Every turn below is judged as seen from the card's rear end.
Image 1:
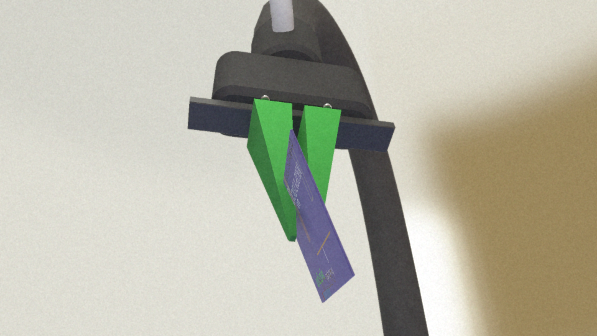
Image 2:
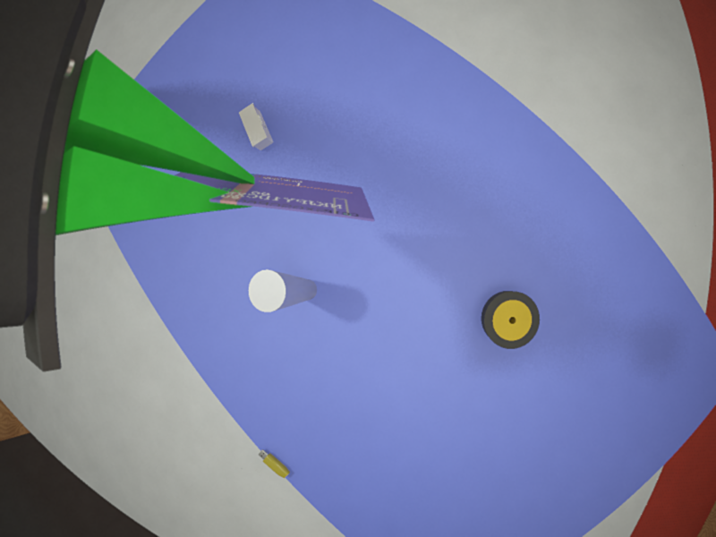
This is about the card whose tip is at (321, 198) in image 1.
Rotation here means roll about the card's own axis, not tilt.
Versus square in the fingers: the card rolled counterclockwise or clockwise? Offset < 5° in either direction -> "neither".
clockwise

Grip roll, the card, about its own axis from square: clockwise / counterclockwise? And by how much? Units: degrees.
24° clockwise
